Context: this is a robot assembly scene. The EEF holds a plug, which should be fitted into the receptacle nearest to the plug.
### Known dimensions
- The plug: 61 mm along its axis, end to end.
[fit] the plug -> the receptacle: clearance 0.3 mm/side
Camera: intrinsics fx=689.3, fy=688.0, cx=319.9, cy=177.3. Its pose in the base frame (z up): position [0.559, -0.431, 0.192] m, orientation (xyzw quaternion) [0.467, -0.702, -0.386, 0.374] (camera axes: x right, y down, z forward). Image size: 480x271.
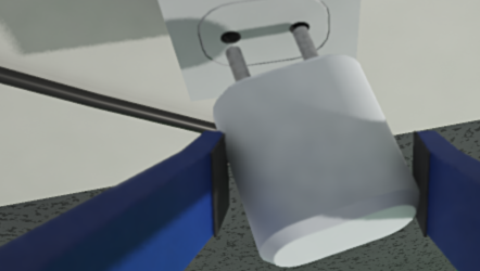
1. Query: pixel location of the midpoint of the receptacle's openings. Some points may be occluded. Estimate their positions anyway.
(265,32)
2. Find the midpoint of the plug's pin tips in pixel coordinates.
(266,40)
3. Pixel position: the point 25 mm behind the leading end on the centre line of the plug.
(296,113)
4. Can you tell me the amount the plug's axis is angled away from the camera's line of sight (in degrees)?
52
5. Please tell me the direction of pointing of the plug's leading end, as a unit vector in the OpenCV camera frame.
[-0.34, -0.83, 0.44]
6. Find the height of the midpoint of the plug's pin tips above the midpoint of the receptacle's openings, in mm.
3.5
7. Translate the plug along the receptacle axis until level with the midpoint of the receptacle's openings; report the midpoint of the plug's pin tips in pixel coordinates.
(264,30)
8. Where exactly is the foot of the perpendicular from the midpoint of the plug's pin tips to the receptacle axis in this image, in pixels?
(266,43)
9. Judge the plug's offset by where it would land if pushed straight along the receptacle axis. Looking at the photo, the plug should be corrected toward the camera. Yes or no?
No
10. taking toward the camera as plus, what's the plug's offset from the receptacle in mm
+1.3 mm
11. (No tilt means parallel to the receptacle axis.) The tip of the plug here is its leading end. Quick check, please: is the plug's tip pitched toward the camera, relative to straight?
No
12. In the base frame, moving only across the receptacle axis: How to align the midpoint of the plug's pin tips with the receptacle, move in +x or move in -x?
-x
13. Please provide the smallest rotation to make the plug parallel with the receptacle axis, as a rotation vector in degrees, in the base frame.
[-10, 1, 0]
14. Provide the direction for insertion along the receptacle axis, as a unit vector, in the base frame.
[0.00, 0.00, -1.00]
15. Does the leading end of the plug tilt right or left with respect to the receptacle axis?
left
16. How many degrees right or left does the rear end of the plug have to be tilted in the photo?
10° left.
